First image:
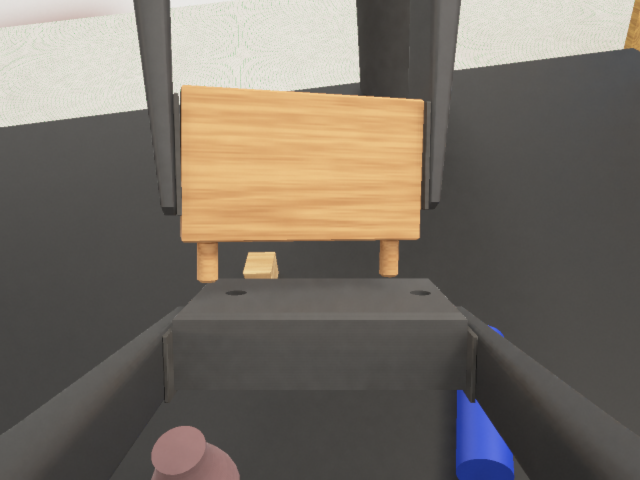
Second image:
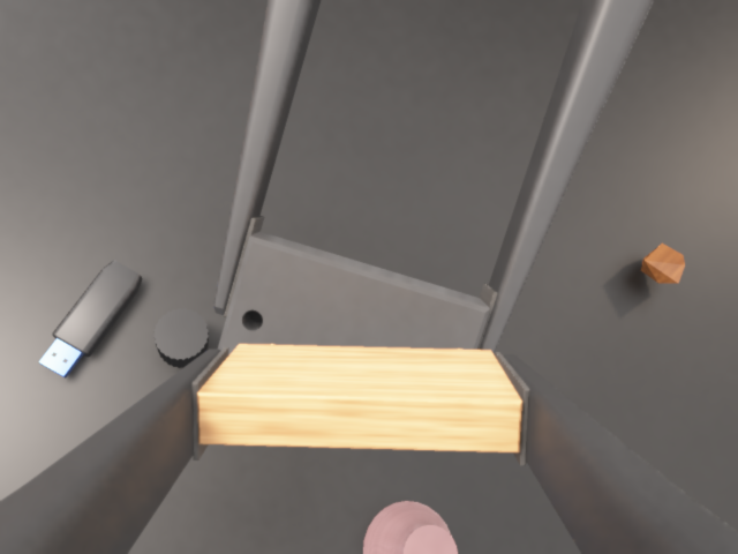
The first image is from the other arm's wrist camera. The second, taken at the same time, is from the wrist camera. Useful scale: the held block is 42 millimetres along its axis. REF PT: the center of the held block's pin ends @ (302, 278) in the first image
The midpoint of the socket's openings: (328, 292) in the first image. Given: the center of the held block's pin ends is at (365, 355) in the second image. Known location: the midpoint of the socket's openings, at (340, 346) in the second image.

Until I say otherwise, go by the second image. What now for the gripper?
Roll the held block 16° clockwise, as seen from its rear end. Shift the held block 6 mm left and 1 mm up in the image. Then push it straight in.
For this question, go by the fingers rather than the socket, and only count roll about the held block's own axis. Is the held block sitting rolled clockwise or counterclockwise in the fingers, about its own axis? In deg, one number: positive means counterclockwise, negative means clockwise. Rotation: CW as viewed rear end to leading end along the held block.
0
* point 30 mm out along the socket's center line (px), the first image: (328, 165)
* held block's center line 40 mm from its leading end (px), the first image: (304, 105)
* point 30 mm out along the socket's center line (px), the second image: (333, 384)
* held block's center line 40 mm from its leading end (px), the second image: (359, 418)
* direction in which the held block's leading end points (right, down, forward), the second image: [0.02, -0.14, 0.99]
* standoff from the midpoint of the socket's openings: 4 mm
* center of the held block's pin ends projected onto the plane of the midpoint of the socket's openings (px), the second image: (365, 351)
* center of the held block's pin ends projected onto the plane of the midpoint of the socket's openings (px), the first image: (302, 293)
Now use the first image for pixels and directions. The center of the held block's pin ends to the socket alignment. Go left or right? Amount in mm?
right, 6 mm
